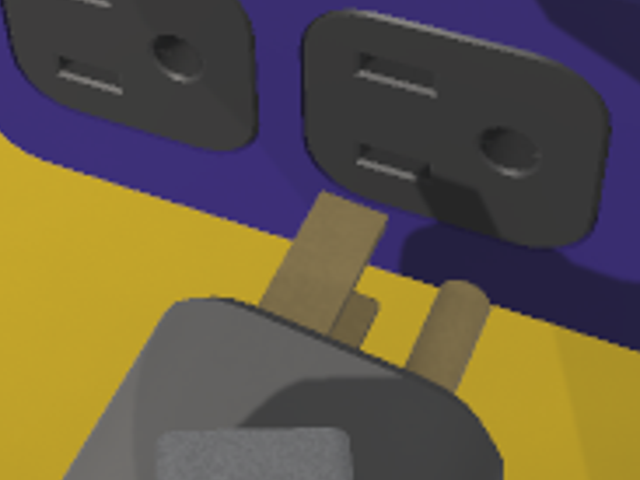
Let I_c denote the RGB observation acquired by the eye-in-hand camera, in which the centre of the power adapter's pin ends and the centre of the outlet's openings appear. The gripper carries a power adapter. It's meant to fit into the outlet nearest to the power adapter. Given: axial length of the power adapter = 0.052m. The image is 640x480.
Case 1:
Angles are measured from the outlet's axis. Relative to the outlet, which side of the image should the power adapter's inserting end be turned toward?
Left
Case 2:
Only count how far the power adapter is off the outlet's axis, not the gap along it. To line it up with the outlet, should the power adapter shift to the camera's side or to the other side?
the camera's side
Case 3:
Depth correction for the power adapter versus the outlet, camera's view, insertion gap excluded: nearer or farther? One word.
nearer
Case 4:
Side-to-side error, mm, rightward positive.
1 mm
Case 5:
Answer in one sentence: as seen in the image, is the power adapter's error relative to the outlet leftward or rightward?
Its error is rightward.
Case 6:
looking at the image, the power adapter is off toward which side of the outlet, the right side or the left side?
the right side
